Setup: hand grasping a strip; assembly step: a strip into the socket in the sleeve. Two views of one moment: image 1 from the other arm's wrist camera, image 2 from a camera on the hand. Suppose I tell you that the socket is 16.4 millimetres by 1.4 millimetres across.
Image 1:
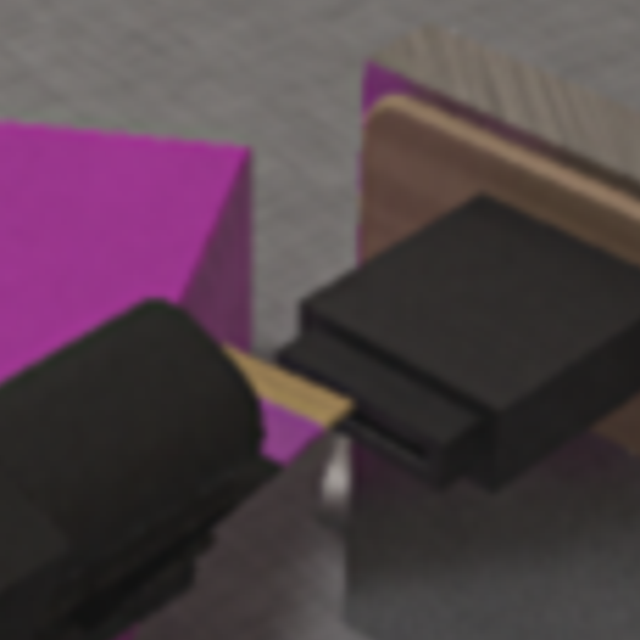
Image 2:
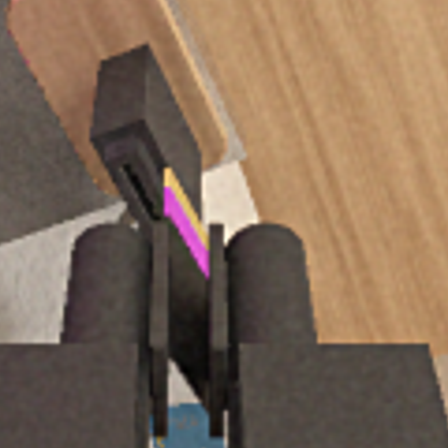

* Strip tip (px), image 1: (279, 373)
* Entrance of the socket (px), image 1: (356, 419)
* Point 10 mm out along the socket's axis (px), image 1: (280, 467)
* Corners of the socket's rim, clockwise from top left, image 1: (291, 376), (424, 452), (423, 464), (291, 388)
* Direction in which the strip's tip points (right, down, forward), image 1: [0.69, -0.54, 0.49]
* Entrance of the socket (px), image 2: (147, 205)
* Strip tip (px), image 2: (187, 205)
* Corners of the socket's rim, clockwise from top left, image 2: (121, 167), (129, 164), (171, 241), (163, 244)
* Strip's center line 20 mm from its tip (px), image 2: (189, 300)
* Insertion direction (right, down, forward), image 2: [0.00, -0.64, 0.77]
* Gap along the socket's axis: 7.8 mm
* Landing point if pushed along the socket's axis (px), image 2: (187, 177)
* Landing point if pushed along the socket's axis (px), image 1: (339, 337)
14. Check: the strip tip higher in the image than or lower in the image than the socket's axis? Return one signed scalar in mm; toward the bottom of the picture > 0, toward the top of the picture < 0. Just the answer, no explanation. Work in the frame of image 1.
-7.2
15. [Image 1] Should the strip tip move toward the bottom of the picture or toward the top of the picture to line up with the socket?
Down
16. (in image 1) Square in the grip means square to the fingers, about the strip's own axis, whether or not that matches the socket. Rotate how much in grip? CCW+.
-22.7°
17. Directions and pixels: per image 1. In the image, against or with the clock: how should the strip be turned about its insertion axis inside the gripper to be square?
with the clock
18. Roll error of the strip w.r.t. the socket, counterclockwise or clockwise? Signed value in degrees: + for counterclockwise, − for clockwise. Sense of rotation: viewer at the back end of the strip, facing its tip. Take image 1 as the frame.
-0.2
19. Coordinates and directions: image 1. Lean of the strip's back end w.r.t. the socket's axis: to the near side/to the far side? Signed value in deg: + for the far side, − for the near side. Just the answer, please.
-3.3
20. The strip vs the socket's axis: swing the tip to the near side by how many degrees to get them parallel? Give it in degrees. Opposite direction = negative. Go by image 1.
3.3
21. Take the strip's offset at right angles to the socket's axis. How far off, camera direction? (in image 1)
4.4 mm too close to the camera.
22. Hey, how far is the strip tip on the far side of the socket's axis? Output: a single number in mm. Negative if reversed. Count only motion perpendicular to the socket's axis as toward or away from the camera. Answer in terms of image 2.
-5.6
